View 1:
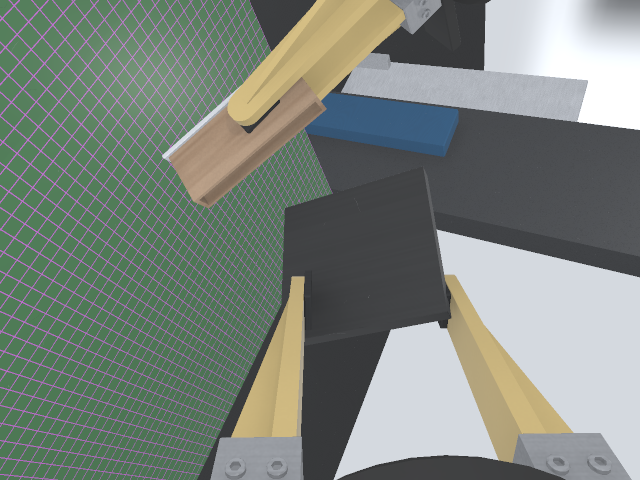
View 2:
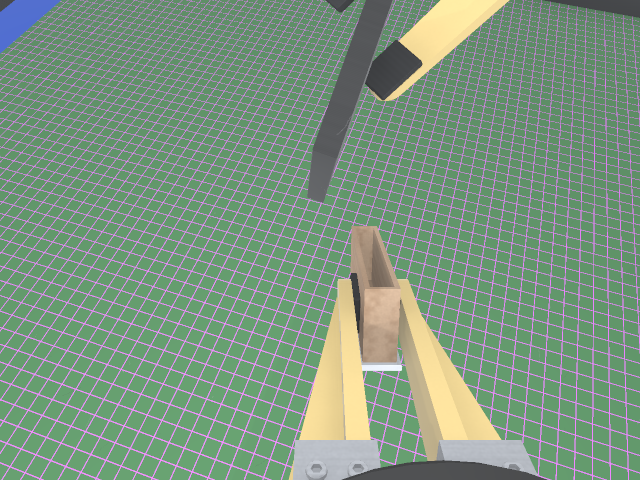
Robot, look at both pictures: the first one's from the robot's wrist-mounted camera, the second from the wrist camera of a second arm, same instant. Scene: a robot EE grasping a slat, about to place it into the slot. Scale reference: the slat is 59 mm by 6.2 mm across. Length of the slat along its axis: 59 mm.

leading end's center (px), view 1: (353, 192)
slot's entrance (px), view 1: (260, 155)
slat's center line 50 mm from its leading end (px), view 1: (360, 306)
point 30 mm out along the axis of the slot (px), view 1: (298, 212)
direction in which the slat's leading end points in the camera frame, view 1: [-0.01, -0.84, 0.55]
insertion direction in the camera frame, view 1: [-0.52, -0.77, 0.37]
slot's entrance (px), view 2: (371, 252)
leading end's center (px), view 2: (318, 181)
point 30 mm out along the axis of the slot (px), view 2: (374, 167)
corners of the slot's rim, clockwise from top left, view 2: (355, 227), (373, 227), (394, 286), (369, 286)
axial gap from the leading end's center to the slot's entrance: 29.1 mm
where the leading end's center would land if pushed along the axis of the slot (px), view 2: (318, 273)
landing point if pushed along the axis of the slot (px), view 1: (315, 141)
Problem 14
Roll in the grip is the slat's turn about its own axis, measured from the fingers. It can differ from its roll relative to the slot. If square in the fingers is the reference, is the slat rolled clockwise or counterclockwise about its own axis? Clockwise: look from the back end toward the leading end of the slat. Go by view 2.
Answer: counterclockwise
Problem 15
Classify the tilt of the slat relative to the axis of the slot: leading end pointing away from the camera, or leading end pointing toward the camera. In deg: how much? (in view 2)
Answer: toward, 26°
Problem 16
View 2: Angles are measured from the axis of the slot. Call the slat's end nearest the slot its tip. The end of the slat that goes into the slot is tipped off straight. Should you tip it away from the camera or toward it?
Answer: away
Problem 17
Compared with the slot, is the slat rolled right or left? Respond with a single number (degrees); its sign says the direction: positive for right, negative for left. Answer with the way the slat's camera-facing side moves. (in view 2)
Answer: -1
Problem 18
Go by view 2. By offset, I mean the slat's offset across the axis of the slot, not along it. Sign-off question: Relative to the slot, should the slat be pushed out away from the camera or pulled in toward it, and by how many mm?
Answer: Out away from the camera, 20.5 mm
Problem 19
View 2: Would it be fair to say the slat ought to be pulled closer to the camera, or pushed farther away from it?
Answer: pushed
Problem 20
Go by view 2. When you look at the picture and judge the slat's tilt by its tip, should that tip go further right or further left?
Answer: The tip should go further right.
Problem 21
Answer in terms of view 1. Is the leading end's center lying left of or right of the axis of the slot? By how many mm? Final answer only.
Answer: right, 21.7 mm
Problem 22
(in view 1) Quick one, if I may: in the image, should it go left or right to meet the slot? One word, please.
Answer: left
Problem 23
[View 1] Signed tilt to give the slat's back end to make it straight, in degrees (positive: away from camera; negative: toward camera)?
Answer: +18°
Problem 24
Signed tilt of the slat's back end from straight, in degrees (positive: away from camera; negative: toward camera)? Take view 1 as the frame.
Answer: -18°
